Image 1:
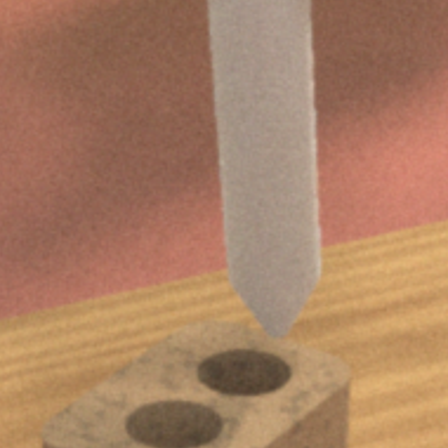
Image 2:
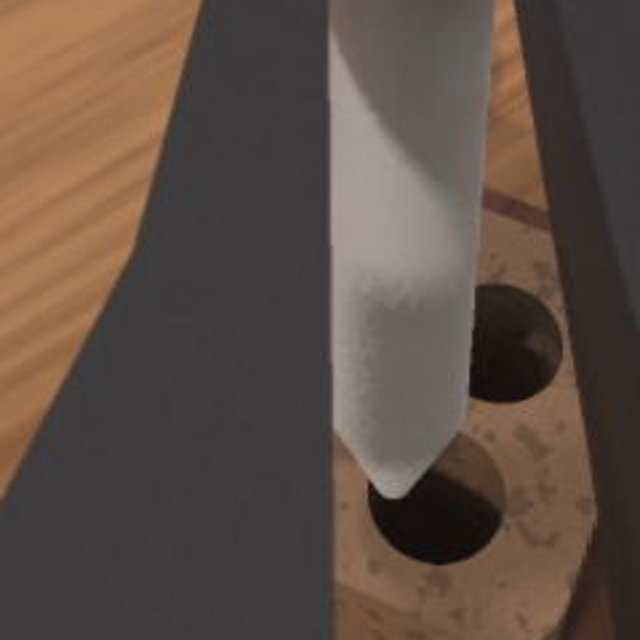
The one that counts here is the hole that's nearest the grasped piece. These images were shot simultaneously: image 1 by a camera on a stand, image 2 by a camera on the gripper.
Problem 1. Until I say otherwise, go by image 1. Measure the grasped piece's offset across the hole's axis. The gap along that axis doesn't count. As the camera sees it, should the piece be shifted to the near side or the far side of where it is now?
the near side

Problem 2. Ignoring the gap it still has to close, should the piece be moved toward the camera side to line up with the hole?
Yes

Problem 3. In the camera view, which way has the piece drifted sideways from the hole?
To the right

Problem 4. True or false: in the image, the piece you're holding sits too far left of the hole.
False

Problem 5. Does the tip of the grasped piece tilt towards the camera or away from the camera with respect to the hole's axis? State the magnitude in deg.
Away, 16.5°

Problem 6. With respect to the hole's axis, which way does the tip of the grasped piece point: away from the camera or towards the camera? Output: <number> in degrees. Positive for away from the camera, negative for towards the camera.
16.5
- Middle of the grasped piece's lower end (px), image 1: (277,330)
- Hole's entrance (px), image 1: (244,372)
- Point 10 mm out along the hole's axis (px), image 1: (244,317)
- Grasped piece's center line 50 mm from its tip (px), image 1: (264,92)
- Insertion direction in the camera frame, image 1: [-0.05, 0.86, 0.50]
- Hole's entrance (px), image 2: (436,493)
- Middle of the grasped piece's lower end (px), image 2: (392,484)
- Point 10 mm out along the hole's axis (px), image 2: (440,457)
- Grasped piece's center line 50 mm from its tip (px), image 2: (406,119)
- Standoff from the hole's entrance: 7.3 mm
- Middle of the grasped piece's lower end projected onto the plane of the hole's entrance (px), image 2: (391,510)
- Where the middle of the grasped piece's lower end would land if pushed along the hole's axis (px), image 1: (276,369)
